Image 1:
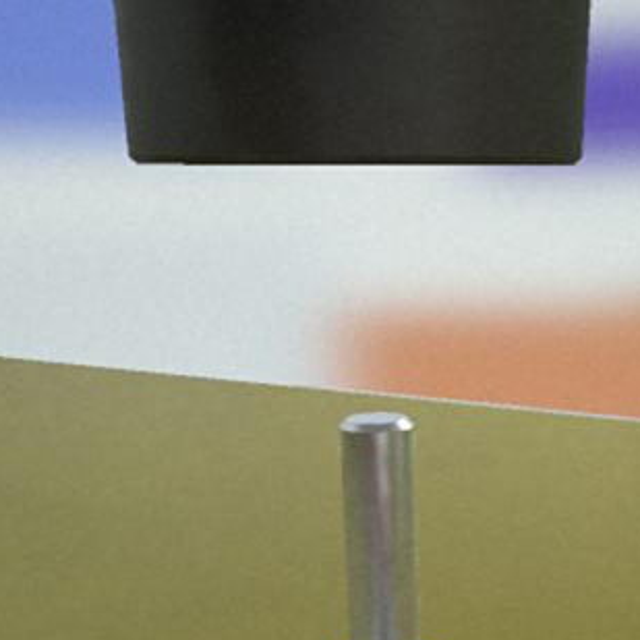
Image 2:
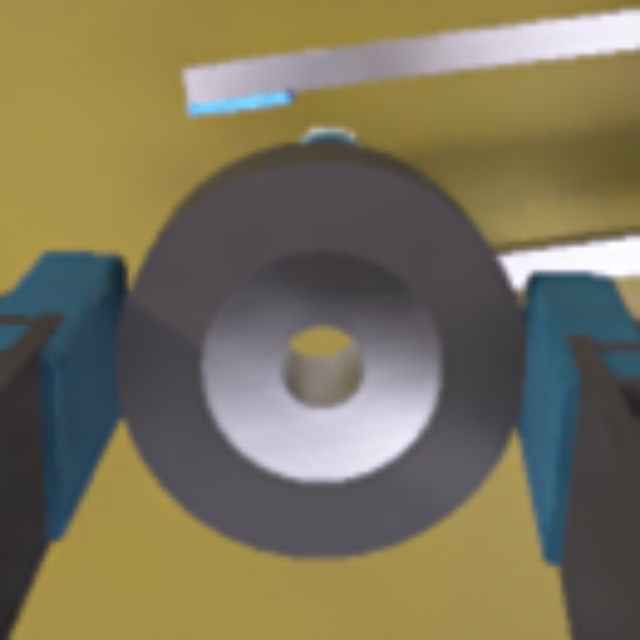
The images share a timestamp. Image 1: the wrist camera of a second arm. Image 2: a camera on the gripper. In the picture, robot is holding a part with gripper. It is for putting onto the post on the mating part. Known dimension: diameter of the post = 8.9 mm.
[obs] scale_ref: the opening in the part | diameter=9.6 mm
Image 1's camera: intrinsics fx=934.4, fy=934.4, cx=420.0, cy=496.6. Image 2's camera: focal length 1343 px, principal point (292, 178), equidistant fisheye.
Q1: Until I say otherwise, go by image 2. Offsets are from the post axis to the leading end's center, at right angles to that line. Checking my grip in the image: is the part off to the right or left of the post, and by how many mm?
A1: Right, 4 mm
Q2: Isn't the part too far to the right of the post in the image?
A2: Yes
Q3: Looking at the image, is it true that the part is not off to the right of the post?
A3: No
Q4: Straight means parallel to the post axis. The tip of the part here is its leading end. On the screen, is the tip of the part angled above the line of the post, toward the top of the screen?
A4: No
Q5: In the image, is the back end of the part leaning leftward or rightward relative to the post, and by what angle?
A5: Rightward, 4°
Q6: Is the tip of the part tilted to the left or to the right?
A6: The tip is tilted to the left.
